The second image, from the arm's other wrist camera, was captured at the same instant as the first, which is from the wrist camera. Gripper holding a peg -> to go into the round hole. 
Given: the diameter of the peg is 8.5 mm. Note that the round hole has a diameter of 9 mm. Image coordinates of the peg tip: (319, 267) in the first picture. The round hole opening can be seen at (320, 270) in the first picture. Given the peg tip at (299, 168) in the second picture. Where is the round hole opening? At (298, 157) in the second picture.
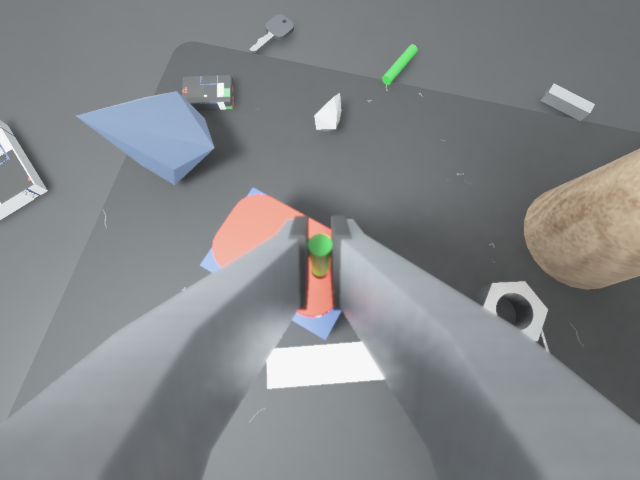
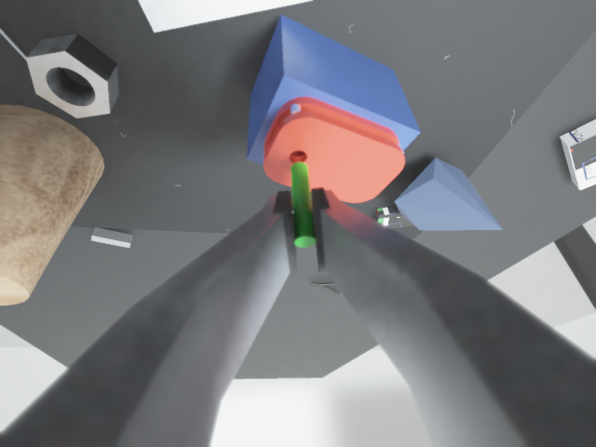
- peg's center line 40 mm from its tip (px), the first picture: (319, 245)
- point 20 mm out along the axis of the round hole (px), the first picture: (320, 262)
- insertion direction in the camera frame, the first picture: [0.00, 0.27, 0.96]
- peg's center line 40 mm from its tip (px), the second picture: (304, 238)
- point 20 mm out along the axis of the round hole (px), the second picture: (300, 187)
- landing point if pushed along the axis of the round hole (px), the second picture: (298, 157)
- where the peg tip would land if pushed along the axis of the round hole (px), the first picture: (319, 270)
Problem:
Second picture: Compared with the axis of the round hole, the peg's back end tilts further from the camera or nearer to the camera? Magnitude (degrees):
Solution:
0°
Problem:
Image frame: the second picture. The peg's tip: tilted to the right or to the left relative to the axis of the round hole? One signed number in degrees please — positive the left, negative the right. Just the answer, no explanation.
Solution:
0
